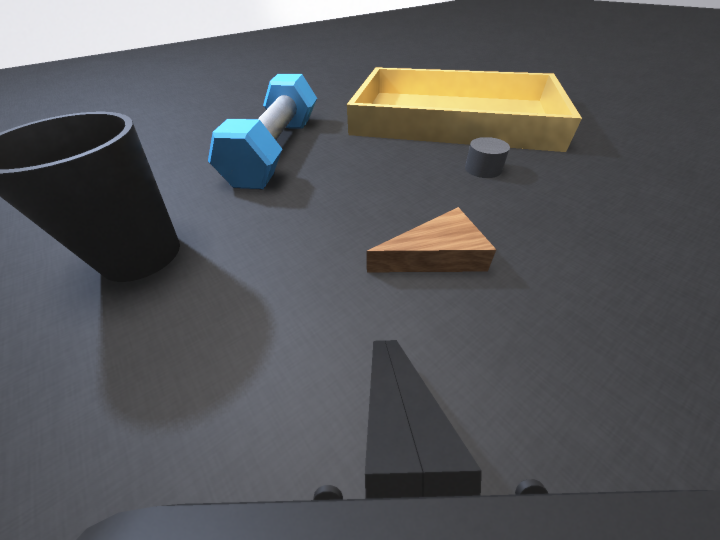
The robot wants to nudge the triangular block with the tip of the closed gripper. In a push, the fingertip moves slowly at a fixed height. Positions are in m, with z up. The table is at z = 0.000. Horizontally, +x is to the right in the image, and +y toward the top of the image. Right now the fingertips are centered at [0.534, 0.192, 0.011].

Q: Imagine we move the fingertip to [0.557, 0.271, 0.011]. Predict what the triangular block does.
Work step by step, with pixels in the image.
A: The push goes from [384, 344] to [413, 239].
In the image, it goes mostly up.
The center of mass is at [438, 245].
The push's line passes left of the center of mass.
Pushing up, left of the center of mass, turns it clockwise.
Answer: It slides, and turns clockwise by about 30° (seen from above).
